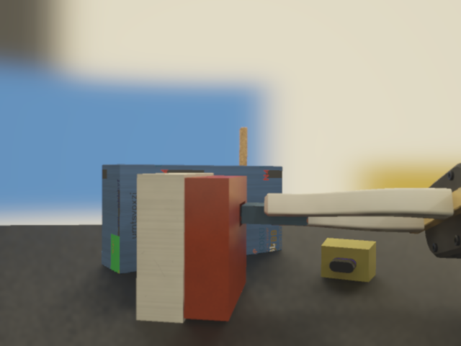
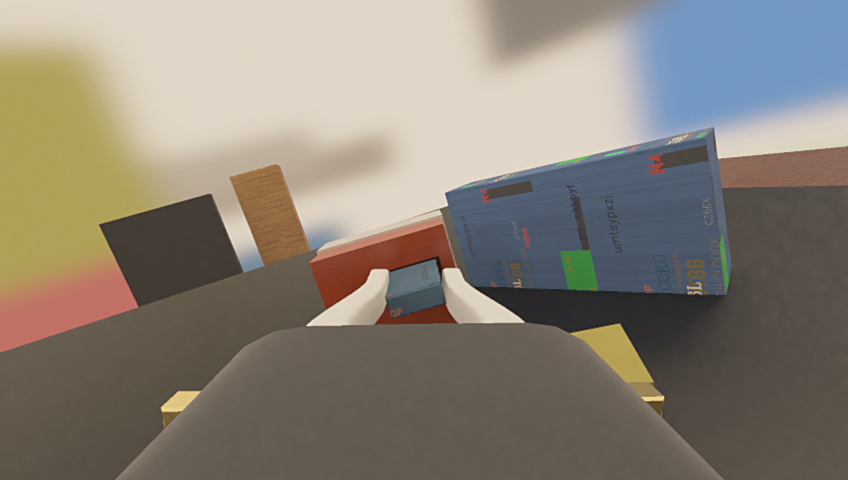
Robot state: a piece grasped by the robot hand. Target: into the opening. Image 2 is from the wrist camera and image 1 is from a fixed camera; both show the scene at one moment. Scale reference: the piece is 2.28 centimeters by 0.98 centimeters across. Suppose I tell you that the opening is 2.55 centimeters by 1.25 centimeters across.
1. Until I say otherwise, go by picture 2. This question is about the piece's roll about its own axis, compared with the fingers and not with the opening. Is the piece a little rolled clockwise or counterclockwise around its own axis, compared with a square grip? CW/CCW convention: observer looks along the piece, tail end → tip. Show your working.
Across its tip, its midline runs from [395, 280] to [435, 268]
Square in the fingers, that would run from [394, 274] to [436, 274]
So it's rolled about 16° counterclockwise
So: counterclockwise

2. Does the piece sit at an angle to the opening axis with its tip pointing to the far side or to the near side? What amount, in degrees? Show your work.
Tip at [415, 274]
30 mm back along its center line: [415, 295]
If it were straight, that would be at [415, 295]
The difference has a component of 0.3 px to the far side
At about 2.31 px/mm, that's 0.3 / 2.31 = 0.1 mm
Its tail end leans asin(0.1 / 30) = 0° that way
So: 0°
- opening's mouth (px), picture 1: [242, 213]
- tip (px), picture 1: [242, 212]
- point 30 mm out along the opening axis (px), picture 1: [295, 214]
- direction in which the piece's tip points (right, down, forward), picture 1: [-0.99, -0.01, 0.16]
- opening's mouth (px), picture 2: [417, 274]
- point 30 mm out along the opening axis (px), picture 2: [418, 295]
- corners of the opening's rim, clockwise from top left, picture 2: [389, 270], [438, 255], [445, 279], [396, 293]
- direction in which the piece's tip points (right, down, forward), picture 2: [-0.03, -0.20, 0.98]
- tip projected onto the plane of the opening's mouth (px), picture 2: [415, 274]
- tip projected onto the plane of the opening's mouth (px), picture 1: [242, 212]
